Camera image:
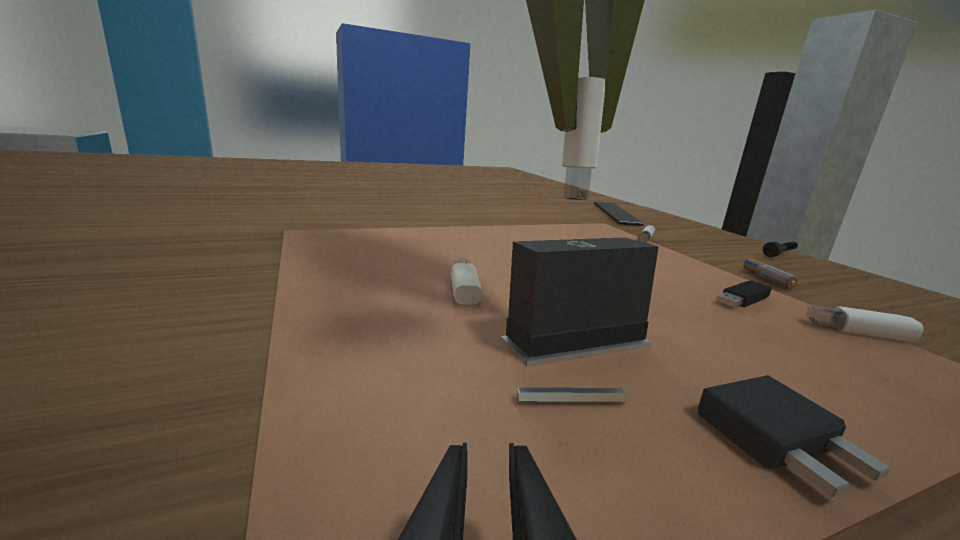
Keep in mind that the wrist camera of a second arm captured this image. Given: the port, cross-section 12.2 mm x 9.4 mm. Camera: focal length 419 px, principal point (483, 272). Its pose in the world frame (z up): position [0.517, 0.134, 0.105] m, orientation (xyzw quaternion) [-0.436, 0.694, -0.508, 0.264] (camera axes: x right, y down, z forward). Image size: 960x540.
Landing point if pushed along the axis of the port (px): (571, 240)
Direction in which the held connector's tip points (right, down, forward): [-0.04, 0.96, 0.26]

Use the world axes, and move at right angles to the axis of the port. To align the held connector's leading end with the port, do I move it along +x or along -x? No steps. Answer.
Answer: -x
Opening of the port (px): (581, 243)

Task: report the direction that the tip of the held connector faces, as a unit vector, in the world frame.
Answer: [-0.09, 0.01, -1.00]

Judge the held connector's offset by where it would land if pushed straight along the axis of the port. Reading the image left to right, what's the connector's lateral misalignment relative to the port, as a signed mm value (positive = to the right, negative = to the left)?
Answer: -4.7 mm

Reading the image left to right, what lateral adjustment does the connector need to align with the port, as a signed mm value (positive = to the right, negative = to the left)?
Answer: +4.7 mm
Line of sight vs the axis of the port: 80°

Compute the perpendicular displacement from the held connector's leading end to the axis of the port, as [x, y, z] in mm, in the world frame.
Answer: [-8.0, 0.9, 0.8]

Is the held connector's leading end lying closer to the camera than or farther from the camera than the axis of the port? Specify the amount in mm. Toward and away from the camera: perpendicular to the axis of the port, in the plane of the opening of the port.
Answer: Hard to tell from this view: somewhere between 2.0 mm closer and 9.0 mm farther. I'd look again from closer, or from another side.

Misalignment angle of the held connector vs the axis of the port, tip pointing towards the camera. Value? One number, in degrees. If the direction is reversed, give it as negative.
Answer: 0
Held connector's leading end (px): (575, 198)
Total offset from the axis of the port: 8.1 mm
